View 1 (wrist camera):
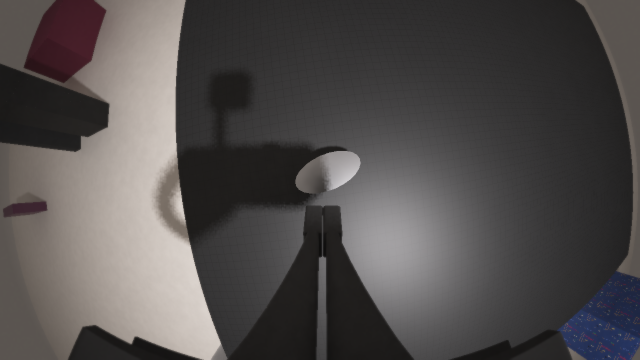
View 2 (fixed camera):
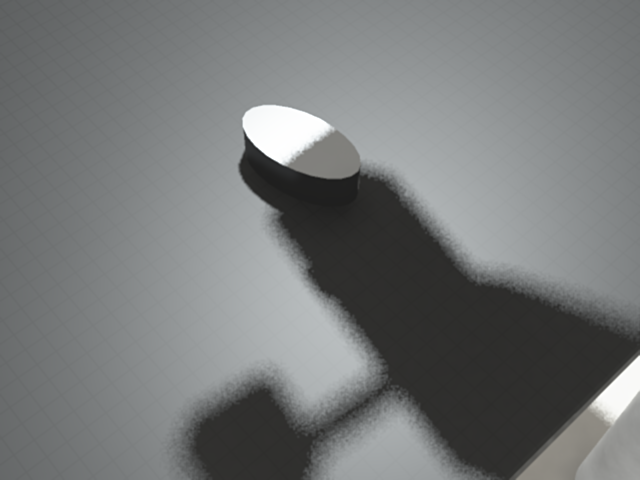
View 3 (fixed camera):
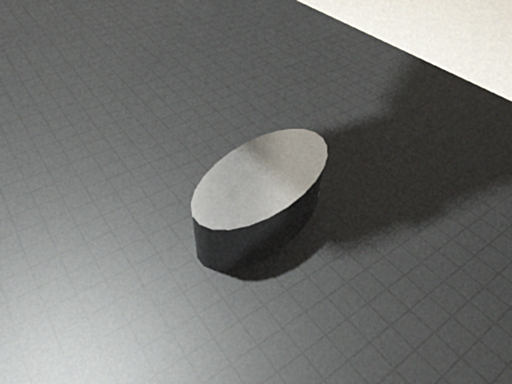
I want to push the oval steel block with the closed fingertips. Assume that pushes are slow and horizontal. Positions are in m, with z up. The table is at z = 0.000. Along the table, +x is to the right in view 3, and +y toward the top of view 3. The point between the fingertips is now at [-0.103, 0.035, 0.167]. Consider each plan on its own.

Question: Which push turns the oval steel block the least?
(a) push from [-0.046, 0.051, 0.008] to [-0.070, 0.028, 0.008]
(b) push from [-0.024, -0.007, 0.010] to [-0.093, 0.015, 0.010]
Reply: (a)

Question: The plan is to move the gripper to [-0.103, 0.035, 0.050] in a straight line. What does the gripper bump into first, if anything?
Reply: Nothing
